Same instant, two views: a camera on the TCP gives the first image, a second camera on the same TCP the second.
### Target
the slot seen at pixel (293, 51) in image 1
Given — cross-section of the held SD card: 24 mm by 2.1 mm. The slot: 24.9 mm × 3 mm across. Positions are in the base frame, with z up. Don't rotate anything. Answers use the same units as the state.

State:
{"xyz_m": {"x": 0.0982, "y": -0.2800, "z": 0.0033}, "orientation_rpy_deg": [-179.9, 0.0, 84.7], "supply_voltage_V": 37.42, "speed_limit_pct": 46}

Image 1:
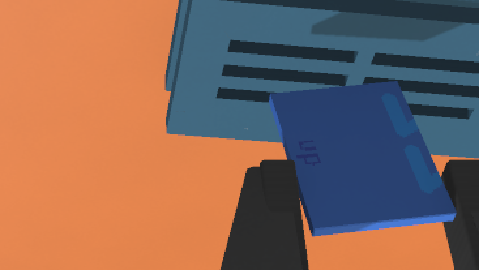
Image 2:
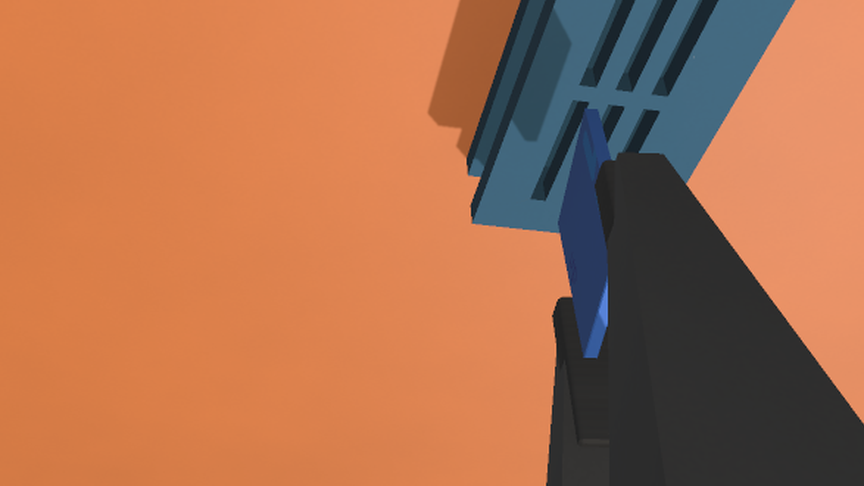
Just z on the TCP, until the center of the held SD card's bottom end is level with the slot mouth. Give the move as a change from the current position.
{"x": 0.0000, "y": 0.0000, "z": -0.0099}
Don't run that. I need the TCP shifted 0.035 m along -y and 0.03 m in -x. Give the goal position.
{"x": 0.0682, "y": -0.3150, "z": 0.0033}
